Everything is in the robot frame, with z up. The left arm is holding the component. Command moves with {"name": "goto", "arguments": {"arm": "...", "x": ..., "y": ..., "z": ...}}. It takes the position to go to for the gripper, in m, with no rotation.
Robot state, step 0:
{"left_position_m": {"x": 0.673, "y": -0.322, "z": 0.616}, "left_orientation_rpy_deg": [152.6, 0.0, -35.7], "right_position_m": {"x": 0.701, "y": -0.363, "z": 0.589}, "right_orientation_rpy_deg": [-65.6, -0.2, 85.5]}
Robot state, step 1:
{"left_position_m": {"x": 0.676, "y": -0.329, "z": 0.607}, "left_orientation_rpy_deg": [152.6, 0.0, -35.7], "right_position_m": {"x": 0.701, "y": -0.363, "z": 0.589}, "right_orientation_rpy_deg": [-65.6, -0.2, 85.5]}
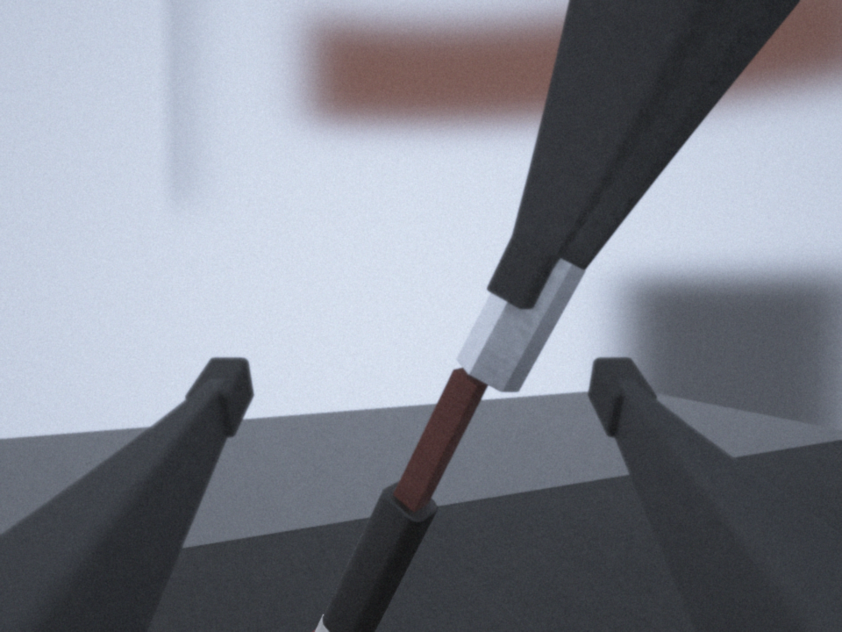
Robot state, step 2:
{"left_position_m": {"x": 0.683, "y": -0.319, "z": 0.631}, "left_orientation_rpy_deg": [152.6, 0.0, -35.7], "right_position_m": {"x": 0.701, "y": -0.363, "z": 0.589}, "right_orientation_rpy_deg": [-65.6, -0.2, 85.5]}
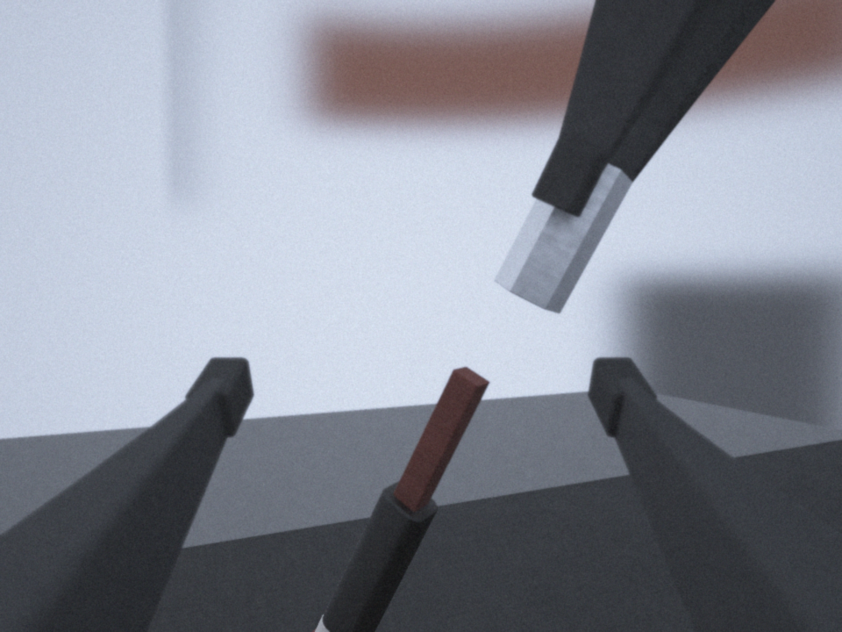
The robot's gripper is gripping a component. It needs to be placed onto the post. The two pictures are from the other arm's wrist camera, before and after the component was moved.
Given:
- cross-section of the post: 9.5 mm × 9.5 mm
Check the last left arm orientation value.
[152.6, 0.0, -35.7]
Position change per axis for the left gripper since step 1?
{"x": 0.007, "y": 0.010, "z": 0.024}
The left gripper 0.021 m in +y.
{"name": "goto", "arguments": {"arm": "left", "x": 0.683, "y": -0.298, "z": 0.631}}
